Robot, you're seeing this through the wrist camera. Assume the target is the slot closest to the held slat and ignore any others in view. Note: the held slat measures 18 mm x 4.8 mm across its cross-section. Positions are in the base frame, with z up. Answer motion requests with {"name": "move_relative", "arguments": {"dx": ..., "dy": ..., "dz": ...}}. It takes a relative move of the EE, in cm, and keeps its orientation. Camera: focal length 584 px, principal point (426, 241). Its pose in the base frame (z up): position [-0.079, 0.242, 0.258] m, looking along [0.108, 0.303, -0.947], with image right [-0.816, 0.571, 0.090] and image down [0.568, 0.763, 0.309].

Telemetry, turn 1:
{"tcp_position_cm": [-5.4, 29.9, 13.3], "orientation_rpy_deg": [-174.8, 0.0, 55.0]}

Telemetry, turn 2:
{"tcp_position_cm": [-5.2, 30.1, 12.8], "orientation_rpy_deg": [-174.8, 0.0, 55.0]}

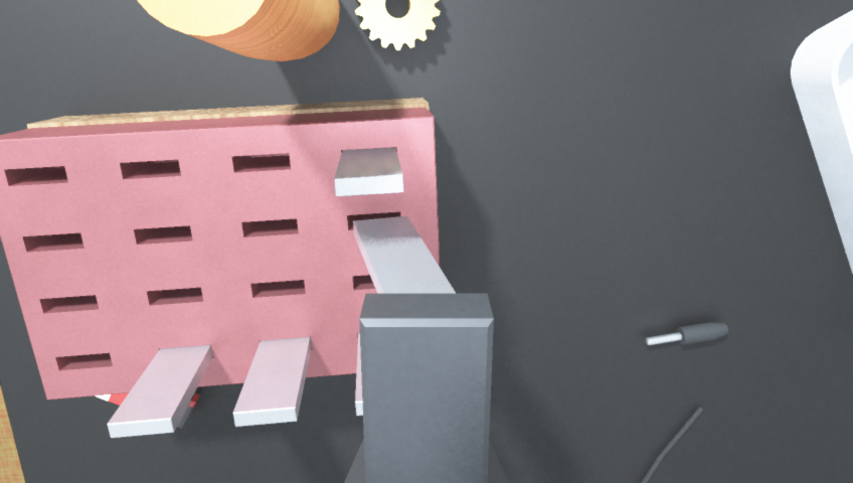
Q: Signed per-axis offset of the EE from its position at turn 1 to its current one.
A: [0.2, 0.2, -0.5]

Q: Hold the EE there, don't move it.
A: {"name": "move_relative", "arguments": {"dx": 0.0, "dy": 0.0, "dz": 0.0}}

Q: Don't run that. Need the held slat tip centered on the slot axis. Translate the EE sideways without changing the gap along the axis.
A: {"name": "move_relative", "arguments": {"dx": 0.3, "dy": 0.0, "dz": 0.0}}
